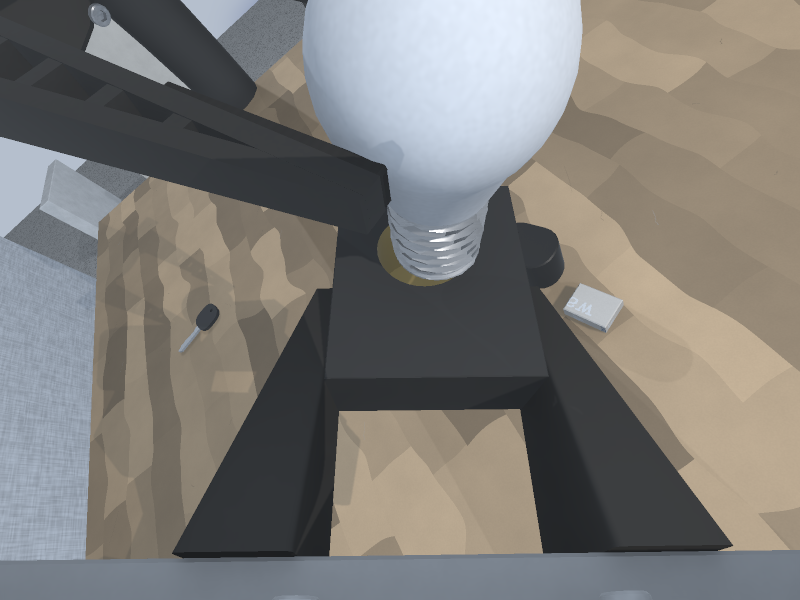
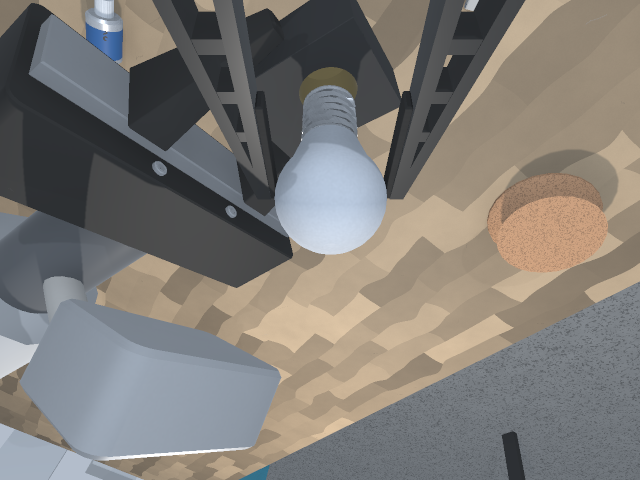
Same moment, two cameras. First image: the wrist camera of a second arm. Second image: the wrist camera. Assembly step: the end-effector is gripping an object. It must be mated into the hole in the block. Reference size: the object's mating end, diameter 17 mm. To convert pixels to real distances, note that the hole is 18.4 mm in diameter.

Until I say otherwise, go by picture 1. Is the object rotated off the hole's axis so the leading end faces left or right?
right
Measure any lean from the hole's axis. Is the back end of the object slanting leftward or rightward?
It slants leftward.
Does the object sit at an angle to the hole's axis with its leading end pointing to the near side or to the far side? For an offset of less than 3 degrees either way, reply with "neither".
far side
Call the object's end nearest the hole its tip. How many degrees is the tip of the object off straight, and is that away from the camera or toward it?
5°, away from the camera
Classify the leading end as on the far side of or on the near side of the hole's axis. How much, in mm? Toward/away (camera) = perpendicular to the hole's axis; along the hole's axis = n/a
near side, 1.2 mm
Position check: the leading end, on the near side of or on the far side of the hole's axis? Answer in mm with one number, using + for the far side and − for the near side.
-1.2
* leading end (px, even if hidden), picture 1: (436, 244)
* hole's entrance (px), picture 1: (422, 248)
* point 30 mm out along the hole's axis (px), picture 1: (432, 110)
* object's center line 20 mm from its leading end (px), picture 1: (437, 167)
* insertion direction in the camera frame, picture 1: [0.00, 0.53, 0.85]
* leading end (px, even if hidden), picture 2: (329, 105)
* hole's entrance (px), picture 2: (328, 92)
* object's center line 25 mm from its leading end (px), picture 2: (330, 167)
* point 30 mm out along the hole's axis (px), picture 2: (340, 168)
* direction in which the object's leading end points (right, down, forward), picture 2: [0.00, -0.87, 0.49]
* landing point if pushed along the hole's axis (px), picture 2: (328, 99)
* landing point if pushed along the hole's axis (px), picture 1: (435, 253)
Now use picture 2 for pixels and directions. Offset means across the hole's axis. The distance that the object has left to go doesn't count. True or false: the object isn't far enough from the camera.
False
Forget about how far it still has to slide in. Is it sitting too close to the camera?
No
